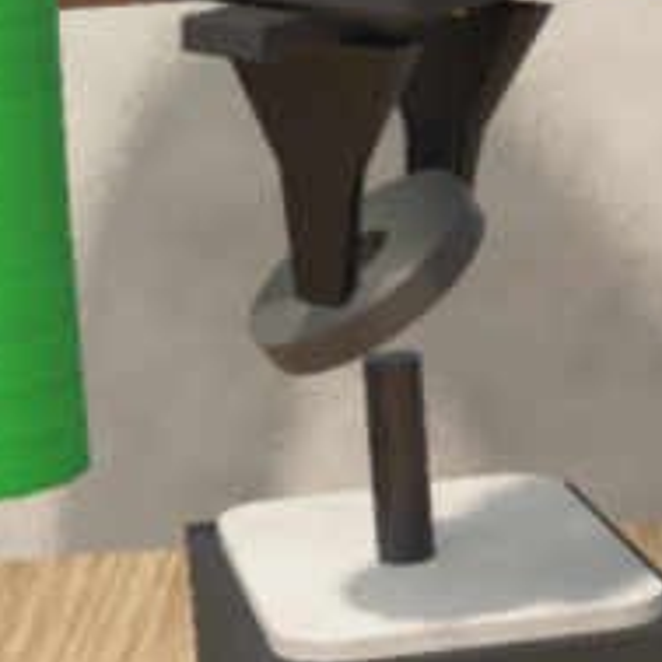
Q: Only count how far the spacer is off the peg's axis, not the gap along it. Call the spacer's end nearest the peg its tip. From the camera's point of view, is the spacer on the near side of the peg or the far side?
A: The near side.
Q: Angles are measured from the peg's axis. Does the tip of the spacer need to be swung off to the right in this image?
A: No.
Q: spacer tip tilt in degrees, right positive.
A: 30
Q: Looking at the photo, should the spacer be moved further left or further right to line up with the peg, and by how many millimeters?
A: Further right, 2 mm
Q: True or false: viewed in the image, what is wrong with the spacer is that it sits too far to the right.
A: False
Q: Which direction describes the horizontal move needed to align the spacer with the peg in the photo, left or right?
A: Right
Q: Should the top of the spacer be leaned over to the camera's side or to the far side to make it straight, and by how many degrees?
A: To the far side, 16 degrees.
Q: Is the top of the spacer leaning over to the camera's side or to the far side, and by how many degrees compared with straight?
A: To the camera's side, 16 degrees.
